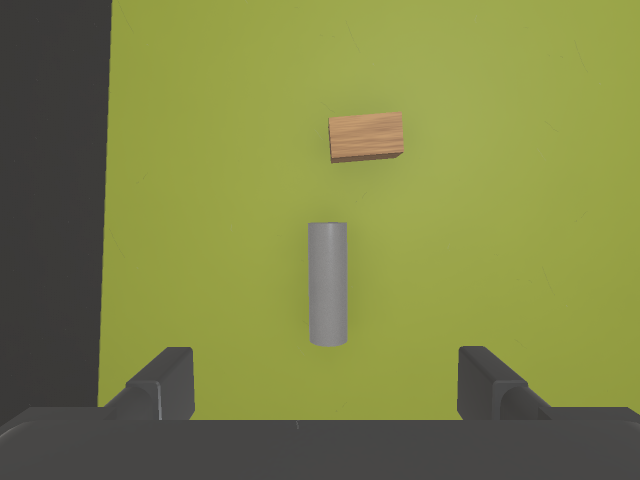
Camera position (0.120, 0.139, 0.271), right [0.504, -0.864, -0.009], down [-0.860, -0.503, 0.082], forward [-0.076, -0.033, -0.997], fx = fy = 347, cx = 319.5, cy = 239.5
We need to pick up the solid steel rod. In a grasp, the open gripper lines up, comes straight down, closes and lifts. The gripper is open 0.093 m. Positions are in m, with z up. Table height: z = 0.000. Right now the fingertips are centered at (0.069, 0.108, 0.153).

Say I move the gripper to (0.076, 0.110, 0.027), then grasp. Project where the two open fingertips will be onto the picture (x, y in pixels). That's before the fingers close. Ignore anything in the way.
(261, 284) and (392, 283)

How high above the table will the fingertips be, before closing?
0.027 m

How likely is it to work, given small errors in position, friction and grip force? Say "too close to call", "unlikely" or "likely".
unlikely

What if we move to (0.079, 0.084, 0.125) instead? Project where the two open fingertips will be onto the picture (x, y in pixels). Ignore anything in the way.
(278, 357) and (493, 356)

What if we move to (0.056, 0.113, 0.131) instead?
(188, 374) and (411, 374)

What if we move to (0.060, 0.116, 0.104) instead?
(207, 338) and (395, 337)
